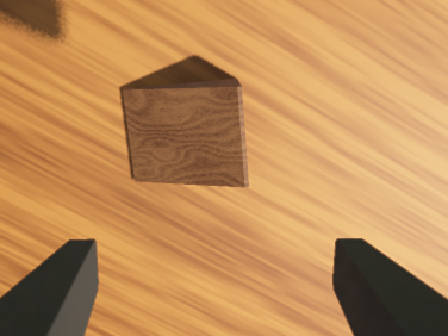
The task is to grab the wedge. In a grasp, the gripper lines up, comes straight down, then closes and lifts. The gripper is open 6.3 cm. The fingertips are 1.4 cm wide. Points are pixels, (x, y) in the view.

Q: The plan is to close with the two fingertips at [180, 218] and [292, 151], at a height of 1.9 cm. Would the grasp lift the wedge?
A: No
